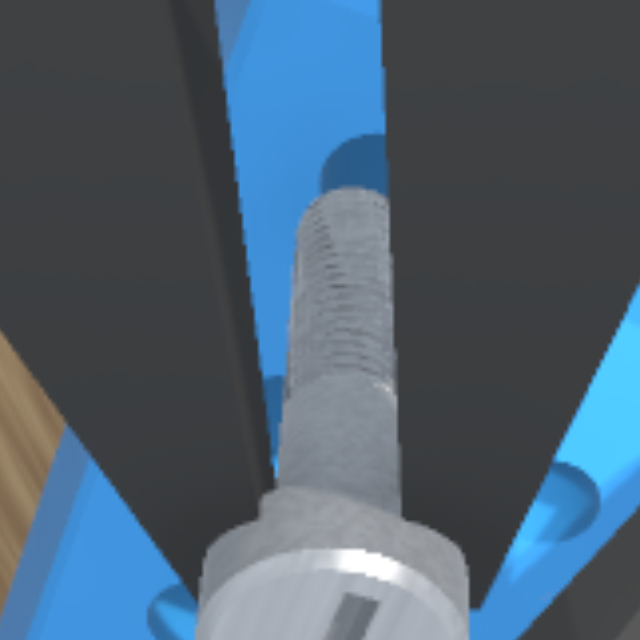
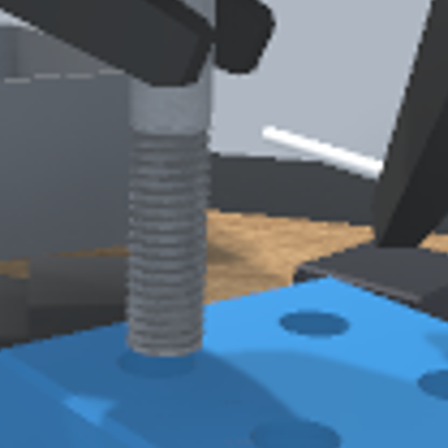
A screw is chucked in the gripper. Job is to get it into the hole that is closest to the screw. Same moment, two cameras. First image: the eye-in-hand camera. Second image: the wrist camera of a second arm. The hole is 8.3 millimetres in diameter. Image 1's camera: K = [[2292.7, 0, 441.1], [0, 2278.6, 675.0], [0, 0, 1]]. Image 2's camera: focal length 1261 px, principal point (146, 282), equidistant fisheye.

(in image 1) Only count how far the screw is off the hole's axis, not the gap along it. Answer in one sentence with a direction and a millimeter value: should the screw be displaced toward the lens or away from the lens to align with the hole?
It should be displaced 2 mm toward the lens.
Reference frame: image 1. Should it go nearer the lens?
Yes
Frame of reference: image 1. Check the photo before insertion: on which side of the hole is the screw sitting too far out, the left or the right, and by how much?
The left, 2 mm
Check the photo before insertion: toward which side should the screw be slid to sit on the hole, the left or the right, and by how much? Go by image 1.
The right, 2 mm
